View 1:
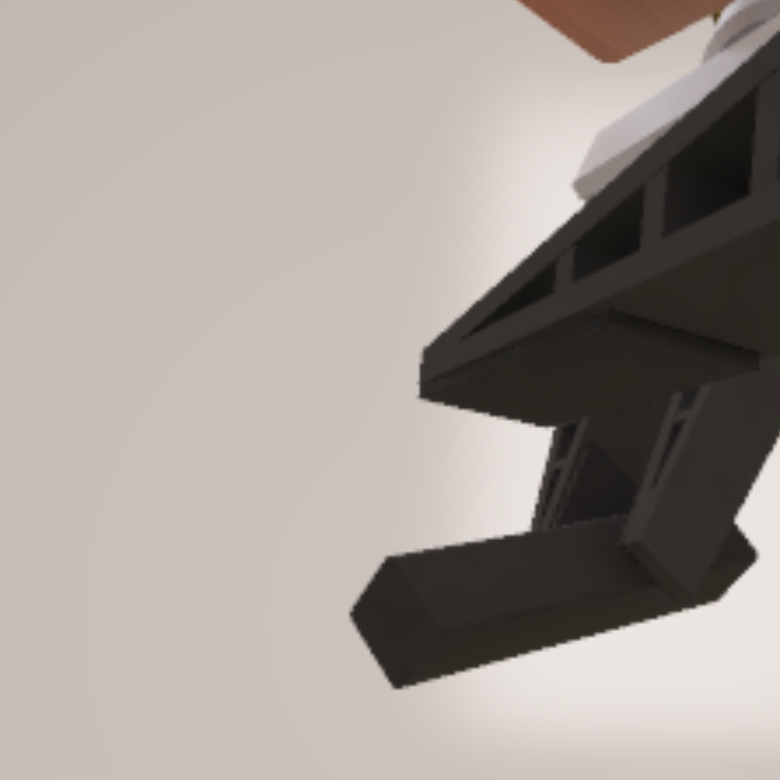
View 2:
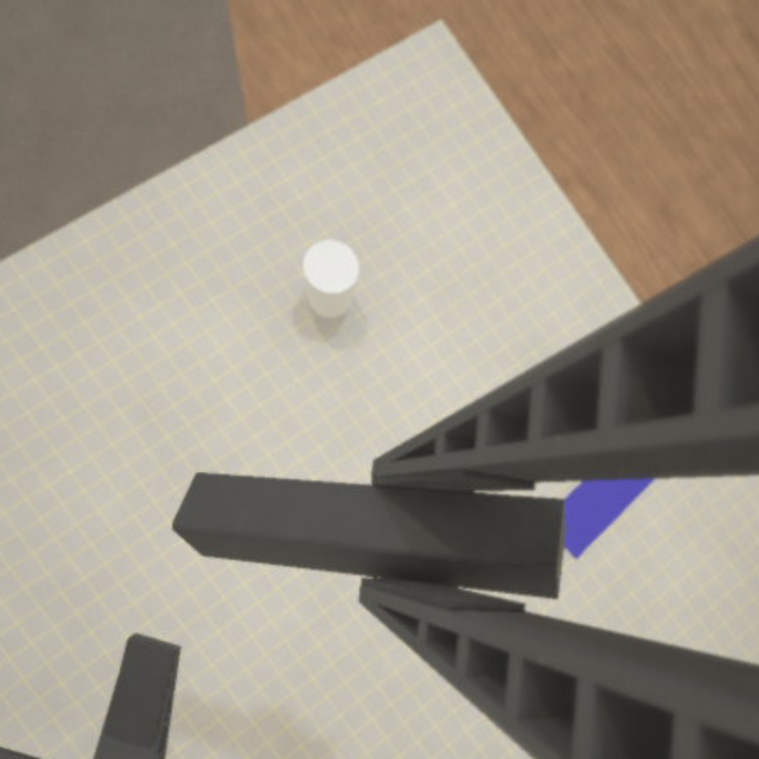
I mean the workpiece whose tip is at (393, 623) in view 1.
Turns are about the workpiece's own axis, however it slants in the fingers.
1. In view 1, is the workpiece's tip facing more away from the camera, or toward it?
Toward
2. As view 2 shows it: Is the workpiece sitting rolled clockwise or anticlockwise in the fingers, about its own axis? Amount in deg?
27° clockwise
